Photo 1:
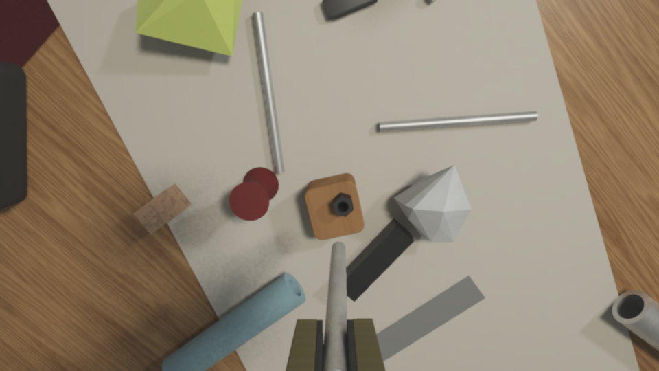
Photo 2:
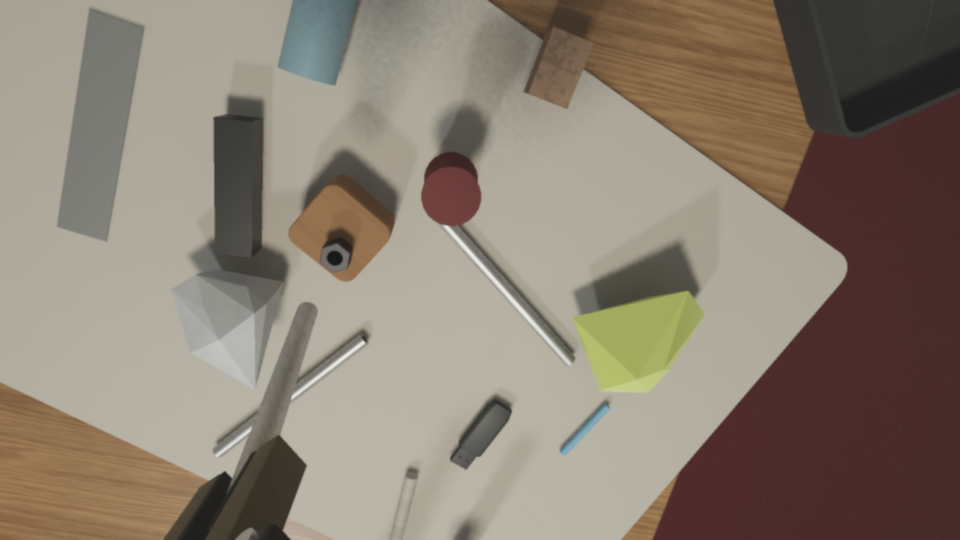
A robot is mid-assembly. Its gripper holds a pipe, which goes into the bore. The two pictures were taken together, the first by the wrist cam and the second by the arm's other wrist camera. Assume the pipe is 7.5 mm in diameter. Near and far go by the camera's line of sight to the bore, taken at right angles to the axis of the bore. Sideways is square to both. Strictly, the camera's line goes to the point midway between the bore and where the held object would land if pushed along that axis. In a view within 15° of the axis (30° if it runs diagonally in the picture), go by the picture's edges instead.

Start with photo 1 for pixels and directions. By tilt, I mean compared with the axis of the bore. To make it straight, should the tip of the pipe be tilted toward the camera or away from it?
The tip should be tilted 5° toward the camera.

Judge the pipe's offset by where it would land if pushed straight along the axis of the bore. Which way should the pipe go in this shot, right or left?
It should go right.

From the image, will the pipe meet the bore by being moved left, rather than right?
No
